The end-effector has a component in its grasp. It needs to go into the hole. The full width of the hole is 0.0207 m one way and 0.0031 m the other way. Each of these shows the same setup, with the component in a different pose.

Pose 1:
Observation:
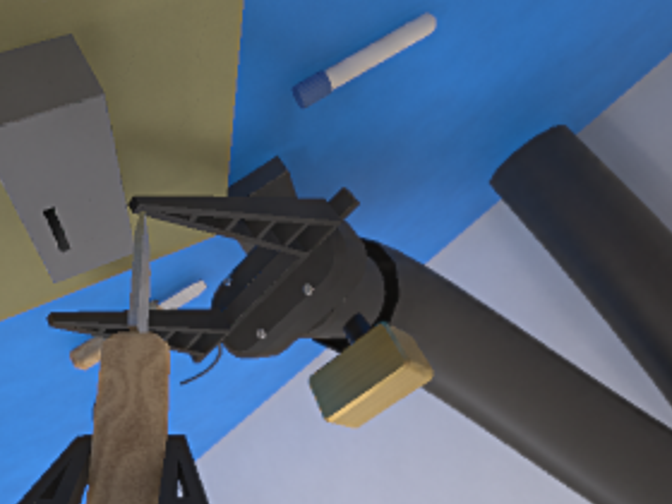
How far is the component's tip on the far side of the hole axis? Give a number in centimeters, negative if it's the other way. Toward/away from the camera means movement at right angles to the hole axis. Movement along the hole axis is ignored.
-1.07
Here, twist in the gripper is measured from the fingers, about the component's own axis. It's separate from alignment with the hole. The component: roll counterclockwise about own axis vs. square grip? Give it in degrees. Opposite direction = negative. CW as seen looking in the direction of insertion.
0
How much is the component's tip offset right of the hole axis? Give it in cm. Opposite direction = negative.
2.15
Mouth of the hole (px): (58, 231)

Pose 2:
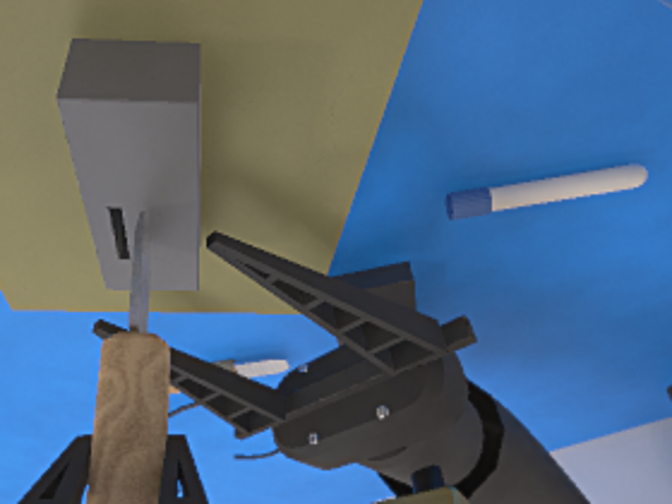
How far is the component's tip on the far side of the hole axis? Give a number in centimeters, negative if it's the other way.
-0.58
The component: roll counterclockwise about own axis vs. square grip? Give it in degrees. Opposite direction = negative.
0
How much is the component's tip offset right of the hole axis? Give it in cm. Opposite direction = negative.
0.61
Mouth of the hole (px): (120, 235)

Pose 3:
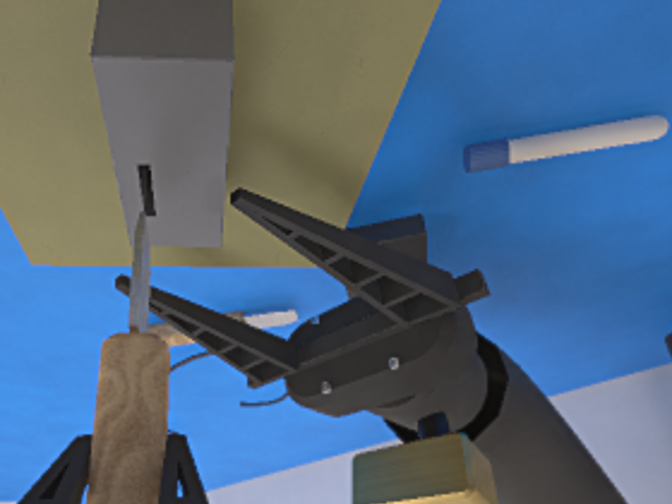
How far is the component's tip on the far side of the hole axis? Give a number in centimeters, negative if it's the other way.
0.00
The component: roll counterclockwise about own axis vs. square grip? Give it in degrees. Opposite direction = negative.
0
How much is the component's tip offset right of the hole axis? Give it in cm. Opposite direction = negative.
0.00
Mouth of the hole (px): (147, 193)
